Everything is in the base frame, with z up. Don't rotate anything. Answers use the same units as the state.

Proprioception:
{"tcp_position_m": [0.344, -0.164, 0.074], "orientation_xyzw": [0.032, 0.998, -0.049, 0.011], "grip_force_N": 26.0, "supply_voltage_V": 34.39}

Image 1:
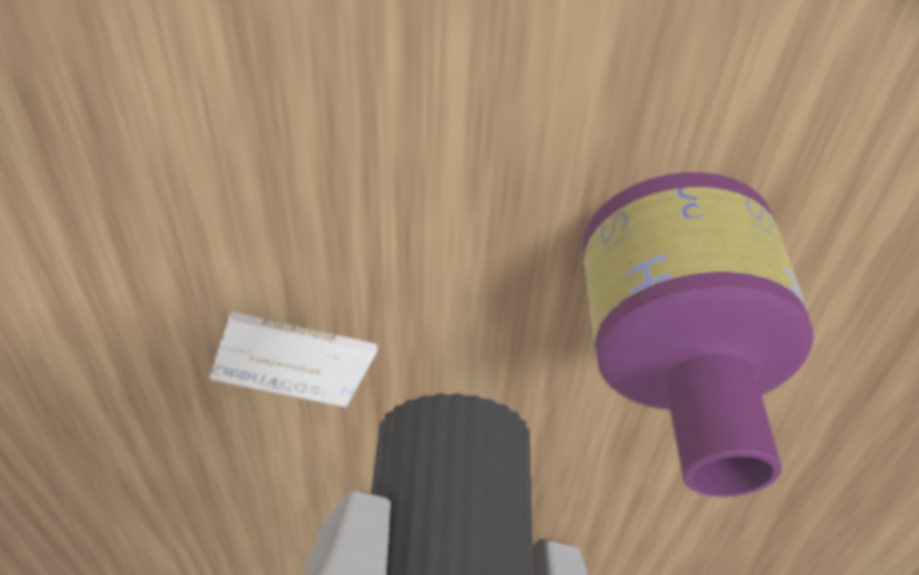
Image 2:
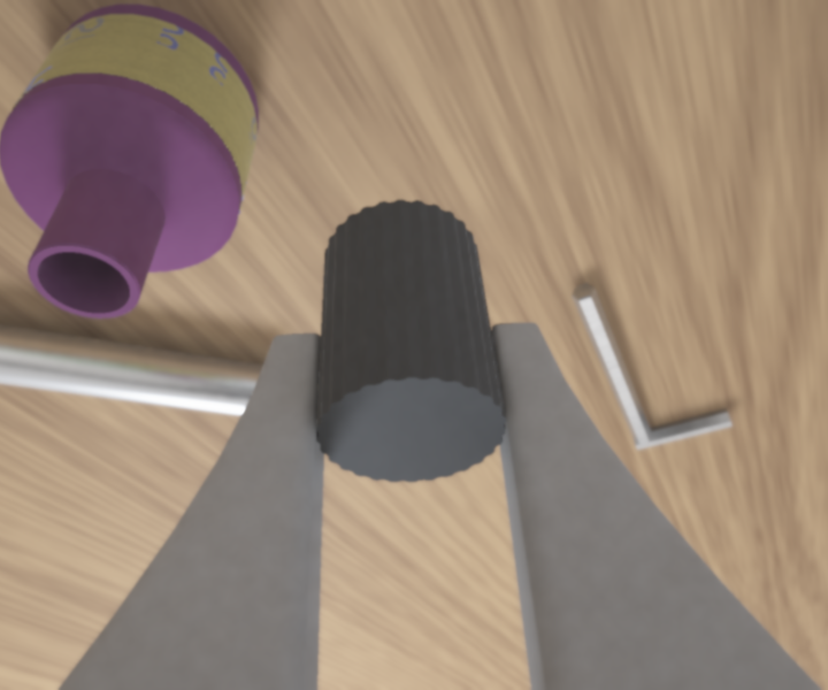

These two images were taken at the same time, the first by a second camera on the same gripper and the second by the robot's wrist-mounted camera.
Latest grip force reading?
26.0 N
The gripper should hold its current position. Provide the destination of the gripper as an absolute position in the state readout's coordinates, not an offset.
[0.344, -0.164, 0.074]
